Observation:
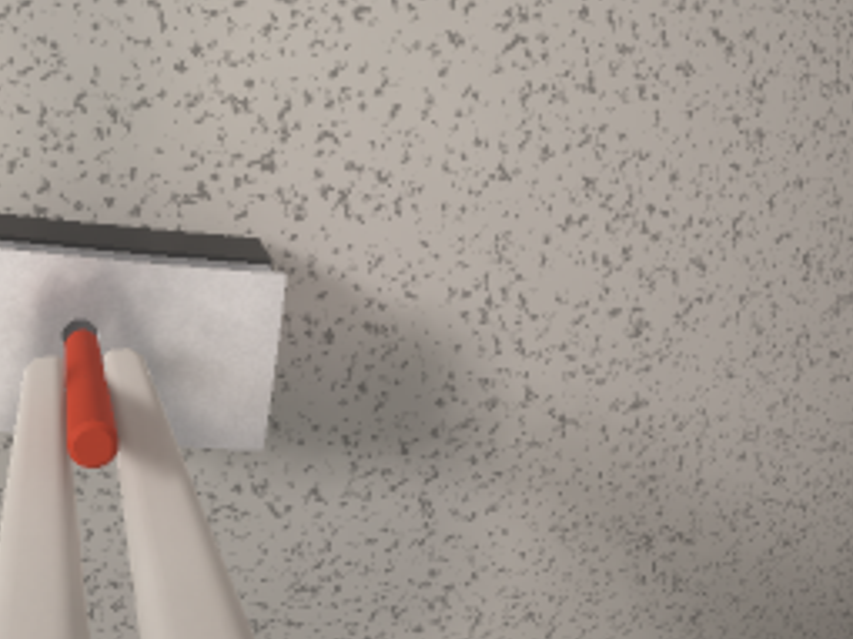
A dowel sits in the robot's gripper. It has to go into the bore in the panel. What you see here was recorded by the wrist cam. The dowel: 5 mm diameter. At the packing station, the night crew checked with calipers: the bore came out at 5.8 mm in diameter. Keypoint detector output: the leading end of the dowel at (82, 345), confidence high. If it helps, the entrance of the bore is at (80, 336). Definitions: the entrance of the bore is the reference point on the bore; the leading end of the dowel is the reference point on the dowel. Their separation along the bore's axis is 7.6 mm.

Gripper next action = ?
It's lined up and straight, so push it straight in.
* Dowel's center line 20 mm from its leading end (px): (85, 378)
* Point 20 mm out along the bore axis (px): (83, 366)
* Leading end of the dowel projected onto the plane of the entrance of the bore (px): (81, 335)
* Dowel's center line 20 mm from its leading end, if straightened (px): (85, 378)
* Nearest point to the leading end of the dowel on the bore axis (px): (81, 347)
